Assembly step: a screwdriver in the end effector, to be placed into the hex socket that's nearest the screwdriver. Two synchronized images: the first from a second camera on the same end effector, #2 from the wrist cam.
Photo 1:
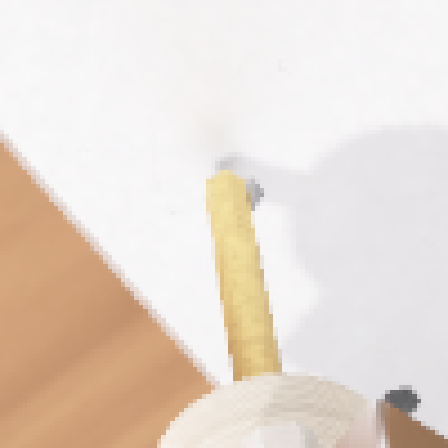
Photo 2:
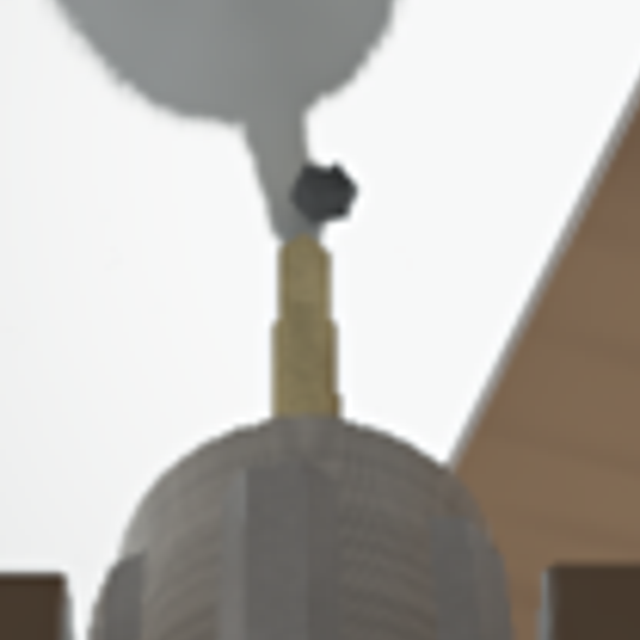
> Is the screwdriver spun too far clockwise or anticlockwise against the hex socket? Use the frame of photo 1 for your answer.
anticlockwise

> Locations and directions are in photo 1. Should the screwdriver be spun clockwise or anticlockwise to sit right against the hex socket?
clockwise

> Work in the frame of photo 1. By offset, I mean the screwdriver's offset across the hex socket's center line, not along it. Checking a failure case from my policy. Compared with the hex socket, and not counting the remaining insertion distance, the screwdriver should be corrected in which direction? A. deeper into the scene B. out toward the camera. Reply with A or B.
A

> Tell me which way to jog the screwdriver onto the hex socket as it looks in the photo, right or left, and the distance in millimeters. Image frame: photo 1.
Right, 1.4 millimeters
